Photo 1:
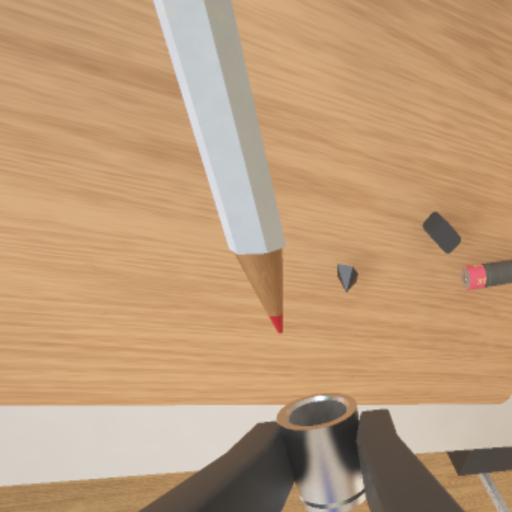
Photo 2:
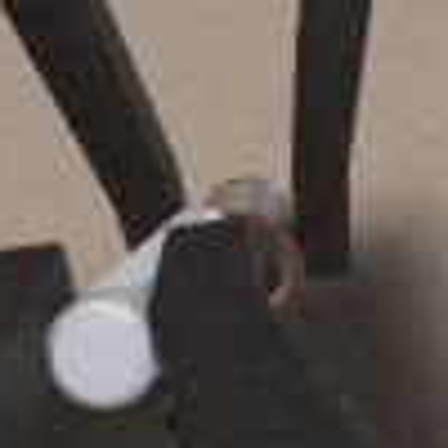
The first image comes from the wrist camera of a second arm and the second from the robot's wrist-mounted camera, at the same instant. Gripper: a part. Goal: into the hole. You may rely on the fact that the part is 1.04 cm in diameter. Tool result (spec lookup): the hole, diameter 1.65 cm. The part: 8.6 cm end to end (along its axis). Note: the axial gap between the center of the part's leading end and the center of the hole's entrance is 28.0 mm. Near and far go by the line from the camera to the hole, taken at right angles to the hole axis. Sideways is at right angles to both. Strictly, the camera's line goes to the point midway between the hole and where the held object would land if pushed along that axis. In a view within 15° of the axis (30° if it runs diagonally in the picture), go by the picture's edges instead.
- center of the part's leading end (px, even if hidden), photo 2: [217, 222]
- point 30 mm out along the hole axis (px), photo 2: [233, 323]
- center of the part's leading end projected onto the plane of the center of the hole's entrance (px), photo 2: [228, 182]
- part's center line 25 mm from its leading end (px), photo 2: [195, 247]
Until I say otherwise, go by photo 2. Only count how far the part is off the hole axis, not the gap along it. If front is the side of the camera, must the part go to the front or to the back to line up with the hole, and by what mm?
To the back, 16.0 mm.
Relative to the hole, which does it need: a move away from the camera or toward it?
away
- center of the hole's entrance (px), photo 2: [243, 269]
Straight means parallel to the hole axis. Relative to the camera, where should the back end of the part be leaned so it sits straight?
Away from the camera
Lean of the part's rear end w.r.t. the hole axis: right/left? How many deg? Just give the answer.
4° left
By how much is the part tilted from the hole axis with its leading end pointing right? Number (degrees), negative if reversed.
4
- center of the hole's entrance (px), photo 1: [317, 409]
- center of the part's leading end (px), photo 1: [280, 332]
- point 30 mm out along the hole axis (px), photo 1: [292, 304]
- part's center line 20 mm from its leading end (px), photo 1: [253, 232]
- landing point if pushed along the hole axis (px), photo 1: [308, 441]
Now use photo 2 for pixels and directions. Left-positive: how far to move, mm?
-6.2 mm
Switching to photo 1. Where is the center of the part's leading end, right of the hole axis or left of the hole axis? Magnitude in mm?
4.2 mm left
